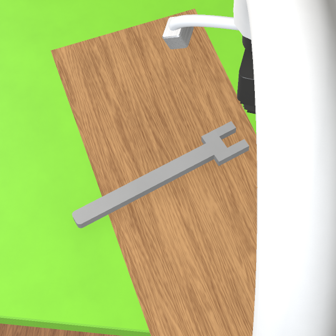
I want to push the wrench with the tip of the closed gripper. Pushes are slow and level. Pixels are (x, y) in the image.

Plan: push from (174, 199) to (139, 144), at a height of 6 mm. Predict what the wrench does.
It slides, and turns clockwise by about 35° (seen from above).
